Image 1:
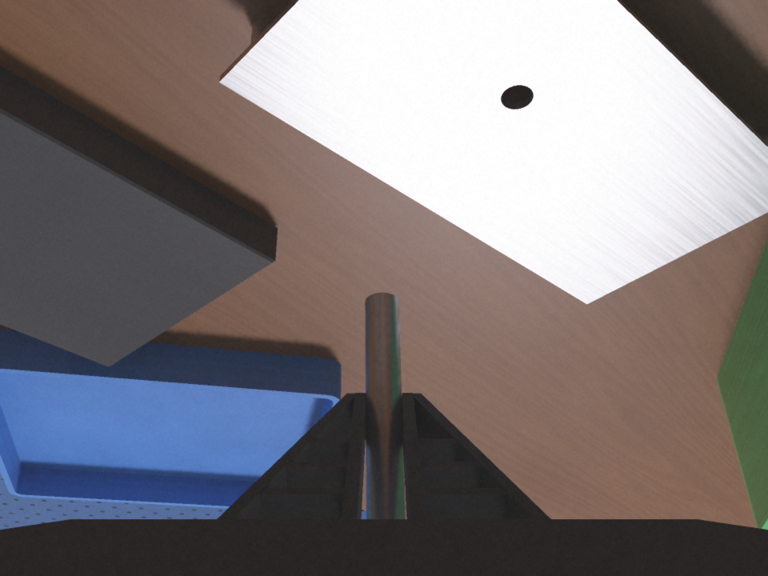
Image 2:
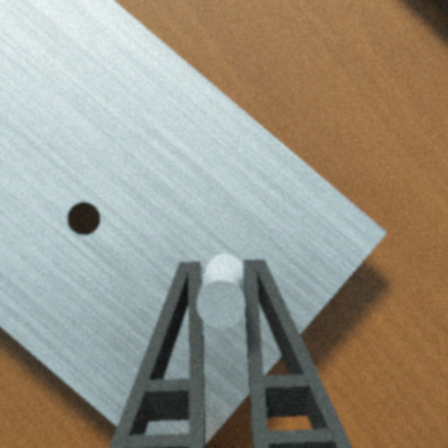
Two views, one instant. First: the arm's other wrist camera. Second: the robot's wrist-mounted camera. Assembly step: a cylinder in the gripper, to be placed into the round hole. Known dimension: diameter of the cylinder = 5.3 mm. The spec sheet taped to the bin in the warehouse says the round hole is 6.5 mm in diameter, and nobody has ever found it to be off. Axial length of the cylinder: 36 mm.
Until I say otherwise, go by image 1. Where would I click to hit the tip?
(381, 302)
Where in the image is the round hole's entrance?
(517, 97)
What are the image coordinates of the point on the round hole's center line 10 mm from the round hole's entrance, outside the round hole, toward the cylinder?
(522, 134)
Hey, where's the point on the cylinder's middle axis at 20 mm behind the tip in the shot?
(384, 419)
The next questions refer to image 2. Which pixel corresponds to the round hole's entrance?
(83, 218)
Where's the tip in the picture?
(224, 272)
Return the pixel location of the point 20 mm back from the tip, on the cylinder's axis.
(223, 287)
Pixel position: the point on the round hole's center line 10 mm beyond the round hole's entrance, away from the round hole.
(75, 221)
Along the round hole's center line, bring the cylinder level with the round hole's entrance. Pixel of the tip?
(227, 246)
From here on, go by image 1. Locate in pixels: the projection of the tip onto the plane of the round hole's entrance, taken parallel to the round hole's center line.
(377, 73)
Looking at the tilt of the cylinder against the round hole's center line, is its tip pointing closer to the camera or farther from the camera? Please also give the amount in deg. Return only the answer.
0 deg
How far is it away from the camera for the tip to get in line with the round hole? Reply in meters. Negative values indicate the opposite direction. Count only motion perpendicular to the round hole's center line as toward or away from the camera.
+0.0098
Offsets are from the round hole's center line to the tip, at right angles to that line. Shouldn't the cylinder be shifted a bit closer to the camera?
No
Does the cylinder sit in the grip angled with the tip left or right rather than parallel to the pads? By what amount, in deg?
1 deg left
